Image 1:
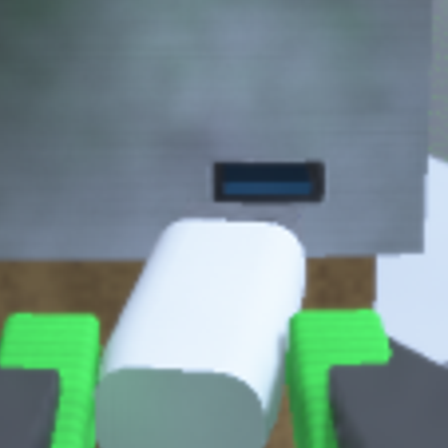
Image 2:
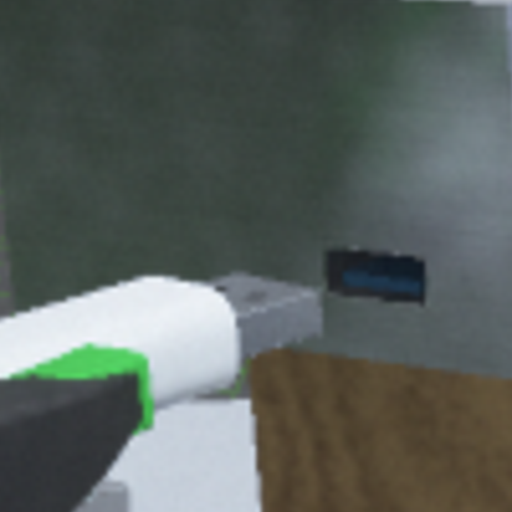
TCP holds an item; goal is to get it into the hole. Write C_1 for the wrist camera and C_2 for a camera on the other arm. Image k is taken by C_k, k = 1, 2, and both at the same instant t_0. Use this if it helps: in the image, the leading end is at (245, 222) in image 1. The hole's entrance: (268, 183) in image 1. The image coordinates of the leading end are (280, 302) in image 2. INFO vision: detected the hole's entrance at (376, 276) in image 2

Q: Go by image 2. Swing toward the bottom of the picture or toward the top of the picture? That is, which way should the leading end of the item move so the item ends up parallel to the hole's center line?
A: Up

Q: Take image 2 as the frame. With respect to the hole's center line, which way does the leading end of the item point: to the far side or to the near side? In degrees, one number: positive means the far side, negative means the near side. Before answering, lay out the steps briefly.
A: If it were straight, the item would be seen about 41° from end-on
It's seen about 49° from end-on
Its rear end leans 49 - 41 = 8° to the far side, so its leading end points to the near side
Final answer: -8

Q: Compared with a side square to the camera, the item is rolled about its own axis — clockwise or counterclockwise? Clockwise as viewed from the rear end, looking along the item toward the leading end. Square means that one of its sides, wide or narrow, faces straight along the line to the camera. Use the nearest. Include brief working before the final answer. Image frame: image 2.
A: Across its leading end, its midline runs from (279, 280) to (282, 324)
Square to the camera, that would run from (273, 280) to (287, 323)
So it's rolled about 20° clockwise
Final answer: Clockwise

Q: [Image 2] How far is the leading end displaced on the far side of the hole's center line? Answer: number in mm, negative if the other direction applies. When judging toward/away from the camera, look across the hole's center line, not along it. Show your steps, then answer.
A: Image 2: leading end at (280, 302), hole at (376, 276)
Image 1: leading end at (245, 222), hole at (268, 183)
Let g be the gap along the axis, d the offset away from image 2's camera, and s the offset downward in image 2
s ≈ -1.3 mm
In image 2 it looks 9.6 mm out along the axis: 0.63 g + 0.78 d = 9.6
In image 1 it looks -3.0 mm across the axis (right is positive): -0.97 d + 0.26 s = -3.0
Solving: g = 11.8 mm, d = 2.7 mm
Final answer: 2.7
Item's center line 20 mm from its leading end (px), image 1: (218, 303)
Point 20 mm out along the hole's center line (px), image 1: (279, 253)
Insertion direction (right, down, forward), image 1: [-0.01, -0.22, 0.98]
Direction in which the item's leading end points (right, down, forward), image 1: [0.15, -0.21, 0.97]
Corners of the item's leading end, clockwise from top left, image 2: (237, 272), (321, 288), (325, 333), (240, 315)
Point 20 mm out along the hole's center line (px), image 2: (255, 327)
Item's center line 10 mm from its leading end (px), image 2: (205, 326)
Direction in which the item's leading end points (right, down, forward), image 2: [0.62, -0.27, 0.74]
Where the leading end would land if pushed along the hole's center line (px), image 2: (351, 272)
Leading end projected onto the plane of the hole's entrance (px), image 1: (240, 183)

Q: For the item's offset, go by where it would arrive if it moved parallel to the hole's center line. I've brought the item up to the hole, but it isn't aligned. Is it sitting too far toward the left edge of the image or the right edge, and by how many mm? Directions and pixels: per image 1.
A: The left edge, 3.0 mm

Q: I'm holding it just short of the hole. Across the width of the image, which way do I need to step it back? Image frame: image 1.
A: To the right.
